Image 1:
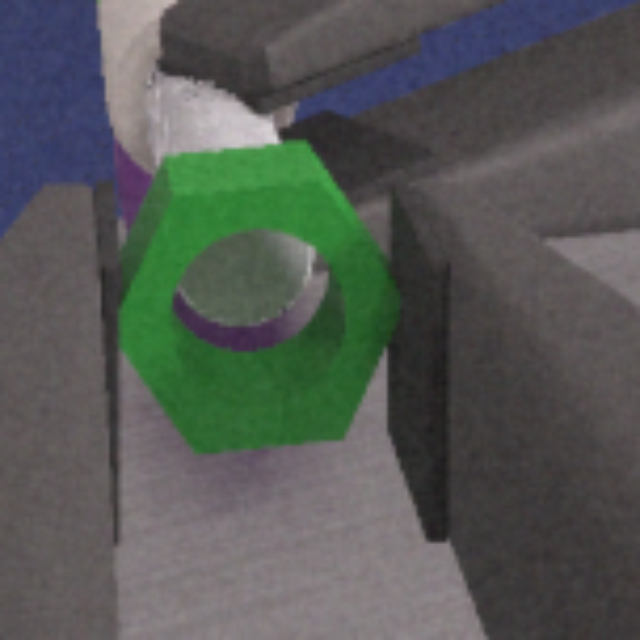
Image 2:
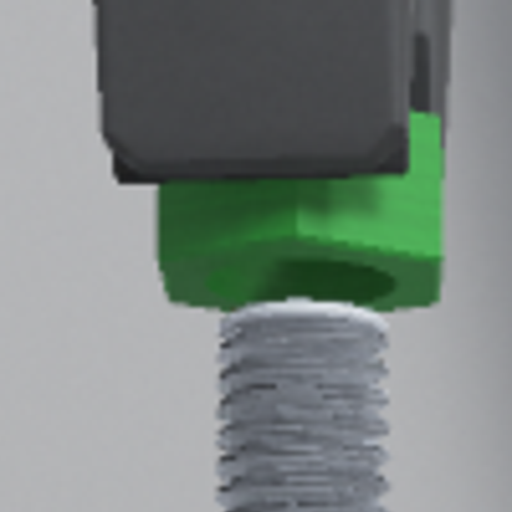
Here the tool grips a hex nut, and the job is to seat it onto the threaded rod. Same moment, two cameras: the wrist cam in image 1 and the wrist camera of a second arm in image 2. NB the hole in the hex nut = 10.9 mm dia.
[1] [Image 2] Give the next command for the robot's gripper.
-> It's lined up and straight, so slide it straight on.
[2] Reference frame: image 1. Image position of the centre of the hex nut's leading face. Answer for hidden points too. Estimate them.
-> [245, 268]
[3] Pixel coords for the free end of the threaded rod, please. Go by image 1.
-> [241, 255]
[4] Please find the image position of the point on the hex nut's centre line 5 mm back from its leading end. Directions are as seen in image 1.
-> [252, 296]
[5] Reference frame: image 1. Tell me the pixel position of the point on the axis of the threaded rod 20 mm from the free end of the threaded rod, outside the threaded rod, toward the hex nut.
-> [271, 378]
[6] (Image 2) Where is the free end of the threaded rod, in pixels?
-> [302, 321]
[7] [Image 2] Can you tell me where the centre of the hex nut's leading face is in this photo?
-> [301, 284]
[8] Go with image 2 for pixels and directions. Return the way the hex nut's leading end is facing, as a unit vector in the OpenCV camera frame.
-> [-0.03, 0.91, -0.41]
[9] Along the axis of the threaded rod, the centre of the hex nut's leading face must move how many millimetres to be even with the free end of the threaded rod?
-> 2.2 mm
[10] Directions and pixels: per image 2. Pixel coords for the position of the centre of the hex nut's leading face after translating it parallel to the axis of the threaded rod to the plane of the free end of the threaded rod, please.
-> [301, 321]
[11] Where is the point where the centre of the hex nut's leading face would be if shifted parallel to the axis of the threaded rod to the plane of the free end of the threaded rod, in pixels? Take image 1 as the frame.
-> [242, 256]
